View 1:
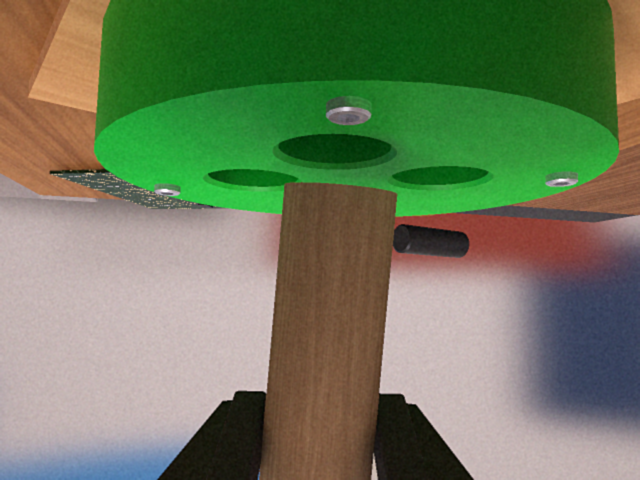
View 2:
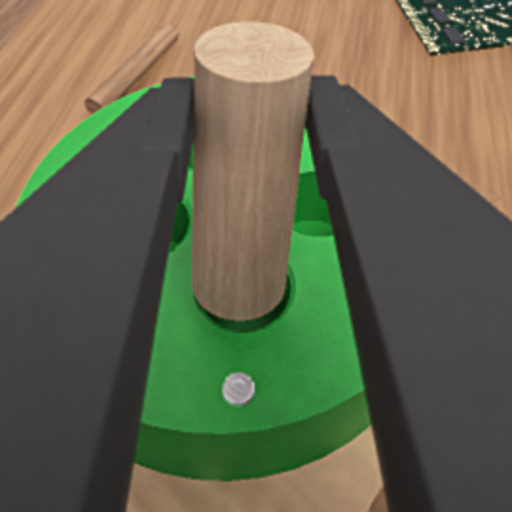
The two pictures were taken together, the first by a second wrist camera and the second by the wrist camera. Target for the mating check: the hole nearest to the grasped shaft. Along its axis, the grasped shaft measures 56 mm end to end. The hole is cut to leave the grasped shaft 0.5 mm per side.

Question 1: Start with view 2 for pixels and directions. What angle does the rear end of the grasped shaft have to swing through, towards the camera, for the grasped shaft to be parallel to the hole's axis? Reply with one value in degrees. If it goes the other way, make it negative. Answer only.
7
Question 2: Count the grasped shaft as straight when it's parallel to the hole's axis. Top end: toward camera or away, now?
away
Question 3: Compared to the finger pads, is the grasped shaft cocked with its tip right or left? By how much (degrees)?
left, 4 degrees
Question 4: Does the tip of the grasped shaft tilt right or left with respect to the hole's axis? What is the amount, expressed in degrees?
left, 4 degrees
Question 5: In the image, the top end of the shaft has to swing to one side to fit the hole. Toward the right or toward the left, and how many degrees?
Toward the left, 4°
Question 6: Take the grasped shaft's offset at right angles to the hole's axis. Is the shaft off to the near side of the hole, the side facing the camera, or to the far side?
near
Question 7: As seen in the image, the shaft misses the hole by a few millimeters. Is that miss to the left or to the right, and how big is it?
To the left, 1 mm
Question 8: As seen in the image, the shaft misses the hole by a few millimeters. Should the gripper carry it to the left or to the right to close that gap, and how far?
To the right, 1 mm
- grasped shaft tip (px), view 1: (340, 189)
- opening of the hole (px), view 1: (334, 154)
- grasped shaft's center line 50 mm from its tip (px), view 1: (315, 470)
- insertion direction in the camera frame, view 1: [0.02, -0.99, 0.10]
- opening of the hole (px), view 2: (244, 284)
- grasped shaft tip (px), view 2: (238, 280)
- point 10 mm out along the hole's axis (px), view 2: (243, 257)
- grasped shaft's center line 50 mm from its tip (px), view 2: (252, 81)
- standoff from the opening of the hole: 8 mm
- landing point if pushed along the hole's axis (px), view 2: (239, 300)
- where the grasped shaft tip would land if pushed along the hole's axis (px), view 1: (341, 147)
